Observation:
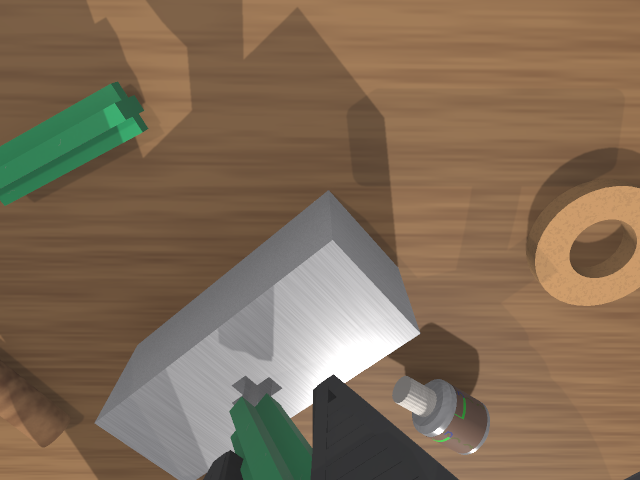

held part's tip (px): (255, 420)
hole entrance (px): (256, 395)
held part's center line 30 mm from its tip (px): (279, 468)
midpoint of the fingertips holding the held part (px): (286, 432)
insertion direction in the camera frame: [-0.01, -0.43, 0.90]
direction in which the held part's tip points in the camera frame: [-0.30, 0.05, 0.95]
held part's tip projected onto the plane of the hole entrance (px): (259, 390)
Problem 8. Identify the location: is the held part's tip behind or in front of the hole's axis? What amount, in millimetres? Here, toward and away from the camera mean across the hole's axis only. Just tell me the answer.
in front, 2.0 mm
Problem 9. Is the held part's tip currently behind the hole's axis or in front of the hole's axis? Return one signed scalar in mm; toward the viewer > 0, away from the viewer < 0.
2.0
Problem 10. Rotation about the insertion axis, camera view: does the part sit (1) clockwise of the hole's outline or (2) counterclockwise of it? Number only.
2
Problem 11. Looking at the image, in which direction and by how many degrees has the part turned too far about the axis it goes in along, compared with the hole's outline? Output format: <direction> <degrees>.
counterclockwise 3
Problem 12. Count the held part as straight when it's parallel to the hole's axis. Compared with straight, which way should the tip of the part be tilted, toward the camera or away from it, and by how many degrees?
Toward the camera, 31°
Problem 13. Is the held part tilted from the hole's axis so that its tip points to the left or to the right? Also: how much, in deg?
left, 12°
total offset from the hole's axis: 2.1 mm
